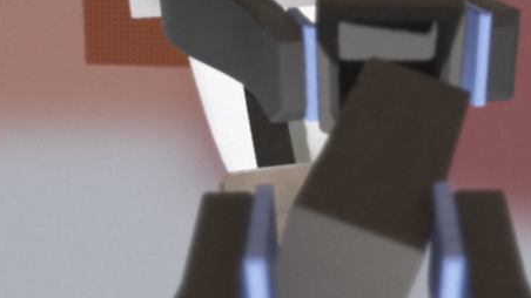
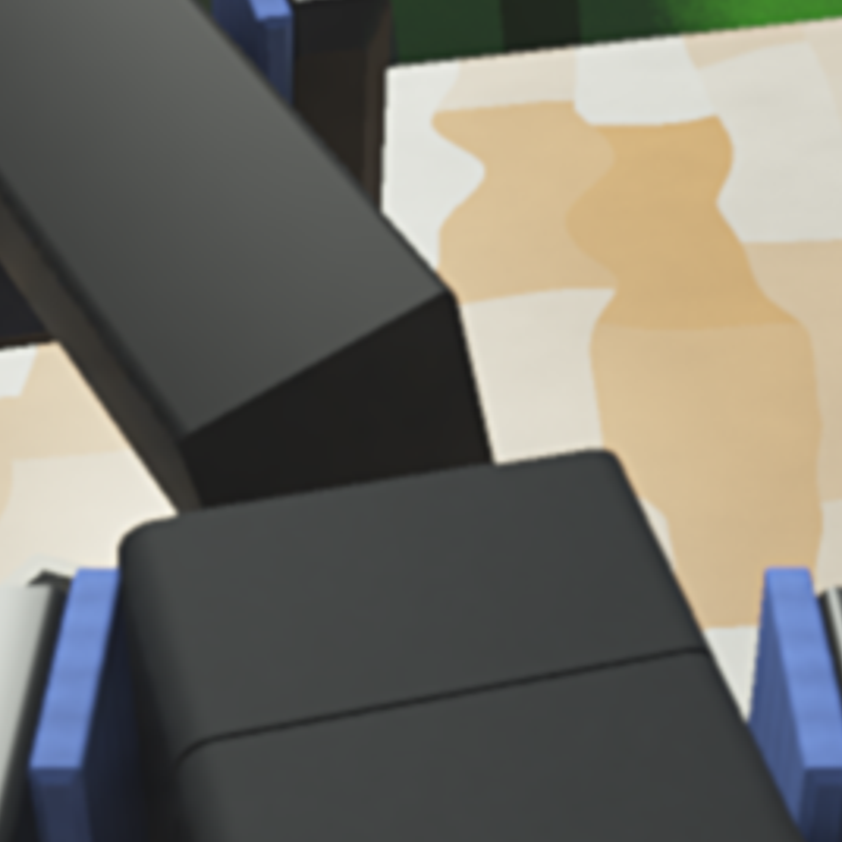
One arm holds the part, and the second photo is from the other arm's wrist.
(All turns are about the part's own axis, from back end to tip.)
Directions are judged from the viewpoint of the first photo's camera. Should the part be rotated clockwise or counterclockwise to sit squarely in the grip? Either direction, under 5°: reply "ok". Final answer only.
counterclockwise

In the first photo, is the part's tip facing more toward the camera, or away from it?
away

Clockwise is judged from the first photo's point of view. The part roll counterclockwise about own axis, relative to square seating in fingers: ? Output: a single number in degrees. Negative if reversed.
-14.7

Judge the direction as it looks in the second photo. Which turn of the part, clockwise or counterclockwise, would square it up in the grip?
clockwise

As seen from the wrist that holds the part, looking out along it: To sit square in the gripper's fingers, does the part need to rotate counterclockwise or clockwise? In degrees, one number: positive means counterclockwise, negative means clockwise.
14.7
